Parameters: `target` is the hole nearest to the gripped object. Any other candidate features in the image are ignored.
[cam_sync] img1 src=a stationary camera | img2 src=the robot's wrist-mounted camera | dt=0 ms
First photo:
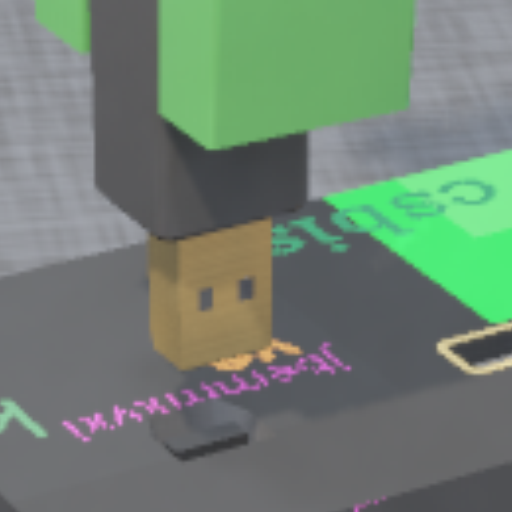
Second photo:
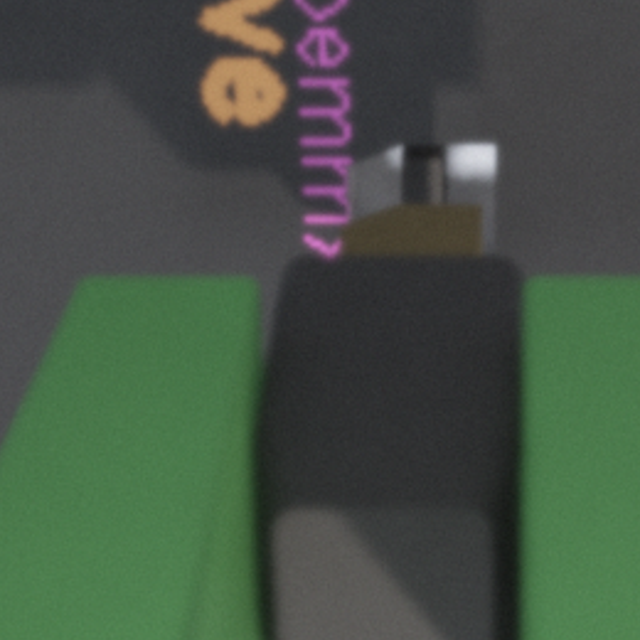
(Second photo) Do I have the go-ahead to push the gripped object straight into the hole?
Yes. It's lined up and straight, so slide it straight in.
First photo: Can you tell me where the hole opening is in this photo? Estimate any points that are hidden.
(205, 427)
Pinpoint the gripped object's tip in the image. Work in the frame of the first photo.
(203, 342)
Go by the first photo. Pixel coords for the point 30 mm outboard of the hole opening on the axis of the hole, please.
(200, 67)
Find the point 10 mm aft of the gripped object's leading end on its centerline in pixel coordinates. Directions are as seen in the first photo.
(202, 224)
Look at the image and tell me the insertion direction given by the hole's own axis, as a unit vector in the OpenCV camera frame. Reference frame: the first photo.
[-0.01, 0.79, 0.61]
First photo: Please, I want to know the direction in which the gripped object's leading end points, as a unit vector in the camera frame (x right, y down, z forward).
[-0.01, 0.79, 0.61]
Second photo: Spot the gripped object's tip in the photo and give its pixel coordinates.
(413, 272)
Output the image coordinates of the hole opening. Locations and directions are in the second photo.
(421, 218)
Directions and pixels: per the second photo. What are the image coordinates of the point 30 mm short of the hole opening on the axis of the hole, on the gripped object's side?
(401, 479)
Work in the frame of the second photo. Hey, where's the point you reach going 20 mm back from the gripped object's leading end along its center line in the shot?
(398, 450)
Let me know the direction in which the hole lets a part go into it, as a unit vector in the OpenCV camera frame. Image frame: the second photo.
[-0.04, -0.44, 0.90]
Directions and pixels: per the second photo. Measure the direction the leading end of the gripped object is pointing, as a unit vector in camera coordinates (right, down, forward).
[-0.04, -0.44, 0.90]
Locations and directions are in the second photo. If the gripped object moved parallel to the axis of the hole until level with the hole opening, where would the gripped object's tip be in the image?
(417, 217)
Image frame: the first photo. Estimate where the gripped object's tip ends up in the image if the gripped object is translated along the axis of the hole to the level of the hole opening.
(204, 426)
